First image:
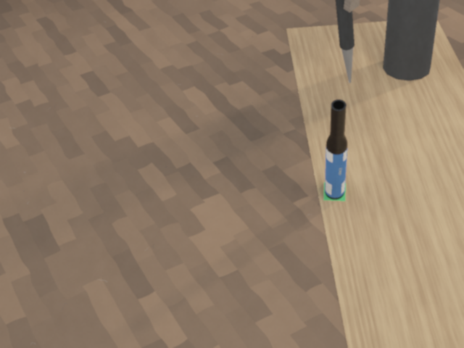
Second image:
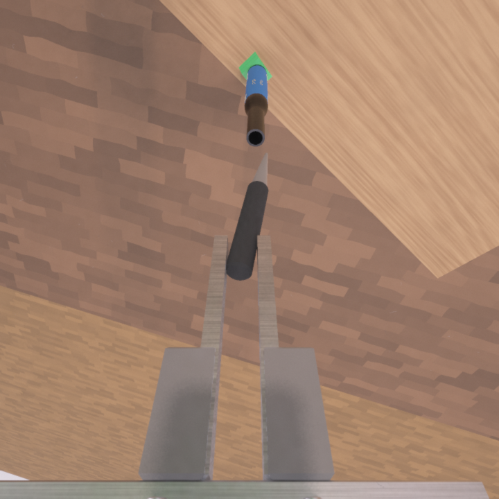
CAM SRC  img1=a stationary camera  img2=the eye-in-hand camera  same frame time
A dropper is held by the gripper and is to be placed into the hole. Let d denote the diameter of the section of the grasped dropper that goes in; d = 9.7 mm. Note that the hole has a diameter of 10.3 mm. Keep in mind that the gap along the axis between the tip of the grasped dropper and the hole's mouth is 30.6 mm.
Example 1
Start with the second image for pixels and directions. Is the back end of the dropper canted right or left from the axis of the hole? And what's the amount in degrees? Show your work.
Tip at [266, 154]
50 mm back along its center line: [255, 201]
If it were straight, that would be at [267, 202]
The difference has a component of 12.6 px left
At about 1.91 px/mm, that's 12.6 / 1.91 = 6.6 mm
Its back end leans asin(6.6 / 50) = 8° that way, so its tip points right
Answer: 8 degrees left
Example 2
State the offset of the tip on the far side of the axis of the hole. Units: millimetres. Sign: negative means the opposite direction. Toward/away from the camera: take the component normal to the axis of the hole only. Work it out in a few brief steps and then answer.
The second image: tip at [266, 154], hole at [255, 138]
The first image: tip at [350, 82], hole at [338, 105]
Let g be the gap along the axis, d the offset away from the second image's camera, and s the offset to the right in the second image
s ≈ 7.3 mm
In the second image it looks 9.5 mm out along the axis: 0.44 g + 0.9 d - 0.03 s = 9.5
In the first image it looks 18.8 mm out along the axis: 0.65 g - 0.59 d - 0.48 s = 18.8
Solving: g = 30.6 mm, d = -4.1 mm
Answer: -4.1
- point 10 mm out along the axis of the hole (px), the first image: [339, 97]
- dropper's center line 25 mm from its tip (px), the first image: [348, 59]
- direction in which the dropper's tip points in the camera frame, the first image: [0.18, 0.64, 0.75]
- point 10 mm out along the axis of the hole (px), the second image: [255, 144]
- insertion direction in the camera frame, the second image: [0.02, -0.71, 0.70]
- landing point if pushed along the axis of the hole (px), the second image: [265, 132]
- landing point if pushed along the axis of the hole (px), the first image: [348, 106]
